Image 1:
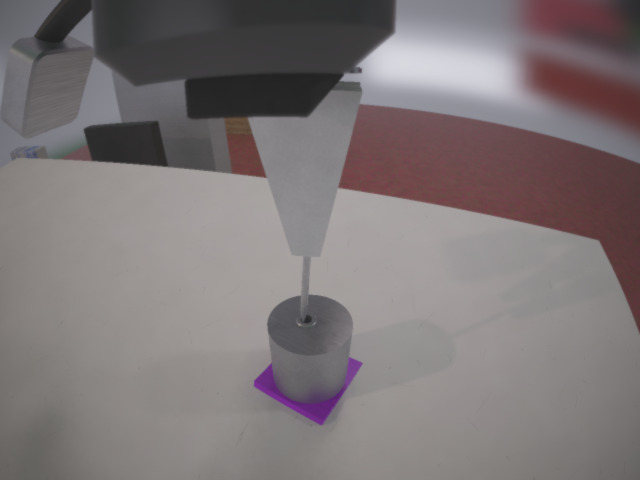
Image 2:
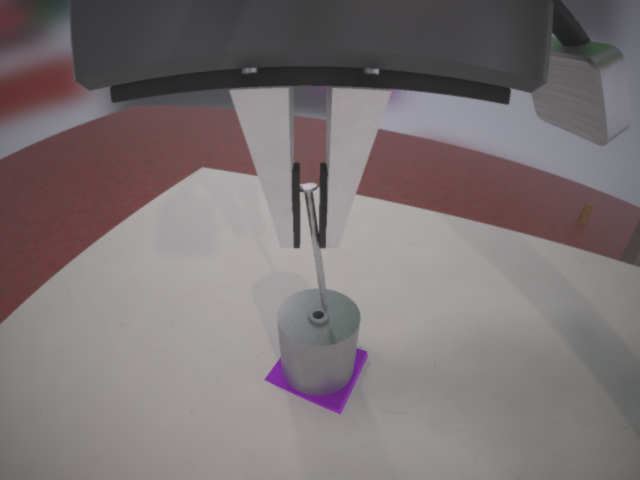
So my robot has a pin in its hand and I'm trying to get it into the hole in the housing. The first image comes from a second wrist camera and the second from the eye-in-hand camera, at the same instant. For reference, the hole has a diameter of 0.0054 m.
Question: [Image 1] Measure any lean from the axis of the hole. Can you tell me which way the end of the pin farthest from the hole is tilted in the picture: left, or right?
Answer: Right
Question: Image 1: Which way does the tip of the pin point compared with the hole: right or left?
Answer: Left
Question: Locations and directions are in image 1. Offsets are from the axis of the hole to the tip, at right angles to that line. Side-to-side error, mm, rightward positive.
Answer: -1.5 mm
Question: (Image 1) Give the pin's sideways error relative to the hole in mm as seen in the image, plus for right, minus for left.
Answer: -1.5 mm
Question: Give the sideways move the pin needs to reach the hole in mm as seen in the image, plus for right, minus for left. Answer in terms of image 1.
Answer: +1.5 mm
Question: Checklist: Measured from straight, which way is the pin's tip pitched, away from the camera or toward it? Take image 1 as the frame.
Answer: The tip is pitched 7° toward the camera.
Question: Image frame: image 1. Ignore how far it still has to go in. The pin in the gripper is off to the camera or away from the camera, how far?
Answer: To the camera, 3.3 mm.
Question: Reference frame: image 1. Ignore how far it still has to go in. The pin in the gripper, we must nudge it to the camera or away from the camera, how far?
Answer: Away from the camera, 3.3 mm.
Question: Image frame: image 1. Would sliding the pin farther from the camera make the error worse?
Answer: No
